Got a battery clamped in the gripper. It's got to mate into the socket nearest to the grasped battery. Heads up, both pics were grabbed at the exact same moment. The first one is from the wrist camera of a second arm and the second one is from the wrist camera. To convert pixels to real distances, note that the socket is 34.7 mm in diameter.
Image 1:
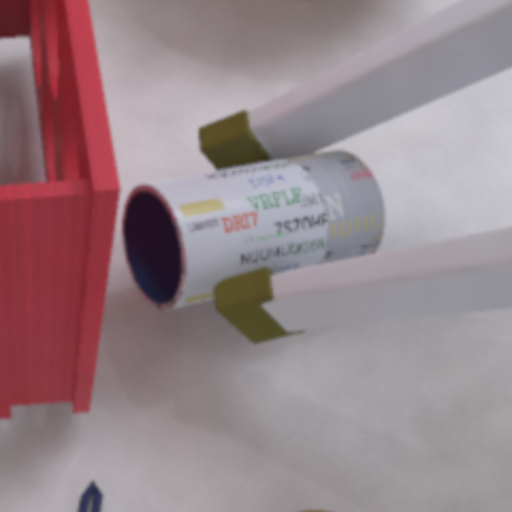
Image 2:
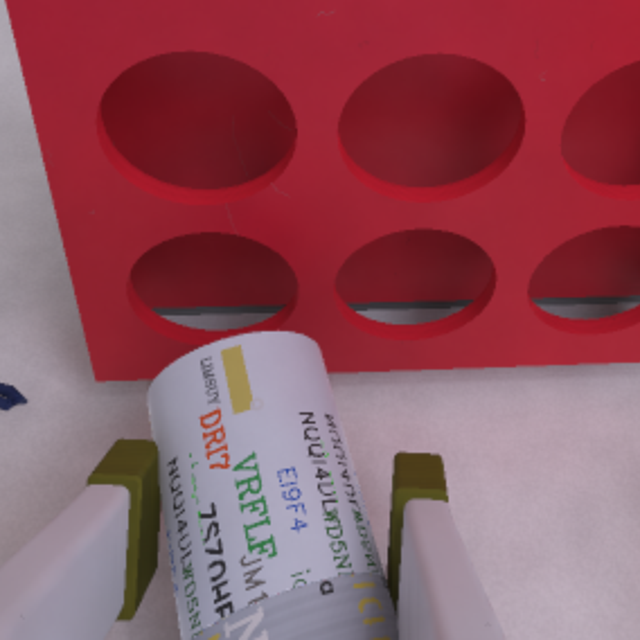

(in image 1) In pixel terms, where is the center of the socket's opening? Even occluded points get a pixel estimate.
(82, 267)

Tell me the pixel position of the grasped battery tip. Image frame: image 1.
(150, 247)

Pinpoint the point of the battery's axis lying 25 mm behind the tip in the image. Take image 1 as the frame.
(233, 230)

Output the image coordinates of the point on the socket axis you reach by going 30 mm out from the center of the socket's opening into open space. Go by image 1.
(201, 258)

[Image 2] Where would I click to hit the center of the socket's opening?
(213, 292)

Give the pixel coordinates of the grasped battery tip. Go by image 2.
(236, 375)

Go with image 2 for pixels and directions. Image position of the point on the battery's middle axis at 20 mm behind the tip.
(258, 479)

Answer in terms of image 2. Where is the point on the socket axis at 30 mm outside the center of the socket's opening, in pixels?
(198, 422)

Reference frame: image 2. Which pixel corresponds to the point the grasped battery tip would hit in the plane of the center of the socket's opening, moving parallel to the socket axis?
(242, 300)

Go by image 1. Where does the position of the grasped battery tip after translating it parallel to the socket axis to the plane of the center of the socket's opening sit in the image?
(79, 253)

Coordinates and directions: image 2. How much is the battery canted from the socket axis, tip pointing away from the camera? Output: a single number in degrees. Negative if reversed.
-10.0

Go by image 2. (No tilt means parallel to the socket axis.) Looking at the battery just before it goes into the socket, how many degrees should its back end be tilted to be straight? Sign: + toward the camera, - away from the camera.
+10.0°

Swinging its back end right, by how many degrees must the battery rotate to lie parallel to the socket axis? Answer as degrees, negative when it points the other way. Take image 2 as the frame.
-15.9

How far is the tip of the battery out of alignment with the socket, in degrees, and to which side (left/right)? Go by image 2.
15.9 degrees, left
